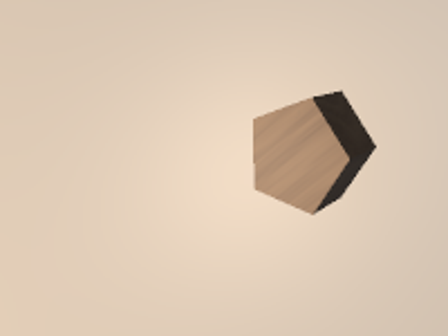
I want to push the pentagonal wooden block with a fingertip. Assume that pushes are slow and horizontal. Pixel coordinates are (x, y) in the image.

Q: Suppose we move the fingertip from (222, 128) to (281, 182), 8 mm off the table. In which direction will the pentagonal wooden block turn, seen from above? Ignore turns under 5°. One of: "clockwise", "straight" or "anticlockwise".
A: anticlockwise
